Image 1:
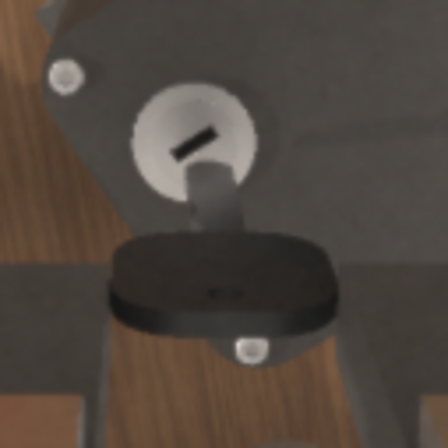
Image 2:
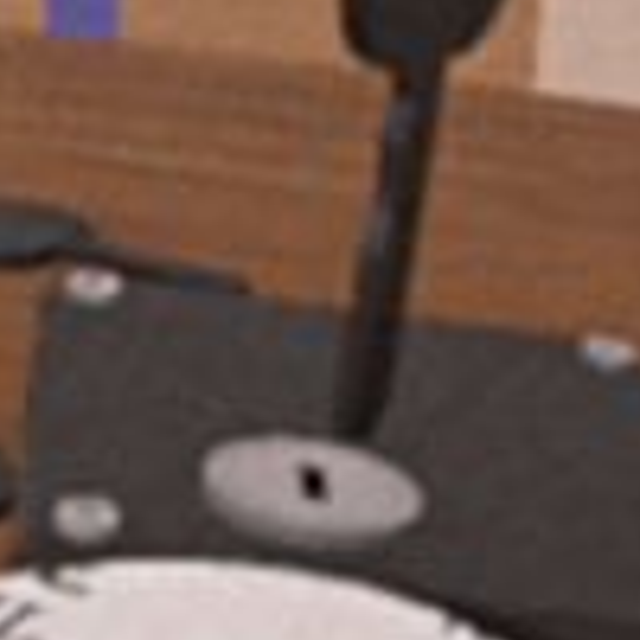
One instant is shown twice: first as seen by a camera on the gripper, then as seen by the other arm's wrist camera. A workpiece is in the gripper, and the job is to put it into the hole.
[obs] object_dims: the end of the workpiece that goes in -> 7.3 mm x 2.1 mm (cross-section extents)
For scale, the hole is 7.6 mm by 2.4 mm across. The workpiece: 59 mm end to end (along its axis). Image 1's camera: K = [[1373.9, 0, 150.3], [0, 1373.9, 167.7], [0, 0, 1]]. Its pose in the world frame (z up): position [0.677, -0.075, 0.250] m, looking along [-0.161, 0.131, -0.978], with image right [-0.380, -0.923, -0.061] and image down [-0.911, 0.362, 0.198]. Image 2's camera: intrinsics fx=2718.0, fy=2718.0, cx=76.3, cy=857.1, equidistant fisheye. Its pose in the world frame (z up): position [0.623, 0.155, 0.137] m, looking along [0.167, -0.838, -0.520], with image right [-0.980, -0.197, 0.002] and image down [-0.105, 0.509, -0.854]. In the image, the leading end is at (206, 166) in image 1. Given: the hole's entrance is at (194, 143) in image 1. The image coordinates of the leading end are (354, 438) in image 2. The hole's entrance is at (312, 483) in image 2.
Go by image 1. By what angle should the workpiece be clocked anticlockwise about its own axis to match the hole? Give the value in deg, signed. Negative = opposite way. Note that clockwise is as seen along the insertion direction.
33.1
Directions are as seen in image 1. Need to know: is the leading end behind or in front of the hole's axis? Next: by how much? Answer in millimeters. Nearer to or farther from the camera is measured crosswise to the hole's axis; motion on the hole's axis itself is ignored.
2.5 mm behind
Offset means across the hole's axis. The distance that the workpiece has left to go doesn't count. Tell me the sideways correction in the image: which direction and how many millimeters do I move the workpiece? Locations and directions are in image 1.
Left, 1.4 mm
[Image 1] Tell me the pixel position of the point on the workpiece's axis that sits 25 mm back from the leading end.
(214, 222)
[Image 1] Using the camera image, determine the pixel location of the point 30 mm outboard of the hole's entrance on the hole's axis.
(201, 207)
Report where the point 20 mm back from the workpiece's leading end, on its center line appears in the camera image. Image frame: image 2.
(392, 214)
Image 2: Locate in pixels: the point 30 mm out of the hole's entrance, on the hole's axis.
(368, 145)
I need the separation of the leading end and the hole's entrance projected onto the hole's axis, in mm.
4.4
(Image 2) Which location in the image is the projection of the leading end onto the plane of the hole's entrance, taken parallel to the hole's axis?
(346, 486)
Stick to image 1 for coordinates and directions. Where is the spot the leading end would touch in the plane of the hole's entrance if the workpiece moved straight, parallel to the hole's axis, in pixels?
(205, 158)
